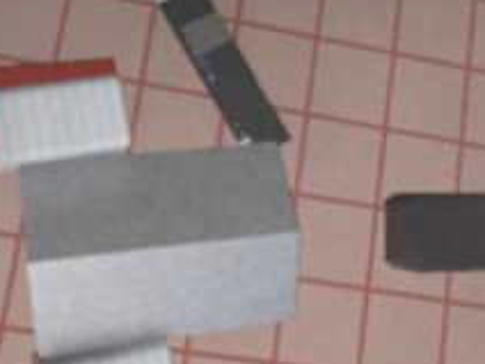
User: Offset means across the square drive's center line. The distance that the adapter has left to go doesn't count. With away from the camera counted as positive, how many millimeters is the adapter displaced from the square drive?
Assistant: -7.3 mm

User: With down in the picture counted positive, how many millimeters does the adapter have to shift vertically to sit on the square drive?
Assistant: 0.6 mm

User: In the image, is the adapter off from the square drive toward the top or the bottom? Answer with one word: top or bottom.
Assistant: top

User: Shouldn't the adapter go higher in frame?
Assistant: No

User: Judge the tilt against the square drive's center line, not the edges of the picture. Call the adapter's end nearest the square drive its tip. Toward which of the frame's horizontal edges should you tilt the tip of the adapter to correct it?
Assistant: Toward the bottom edge
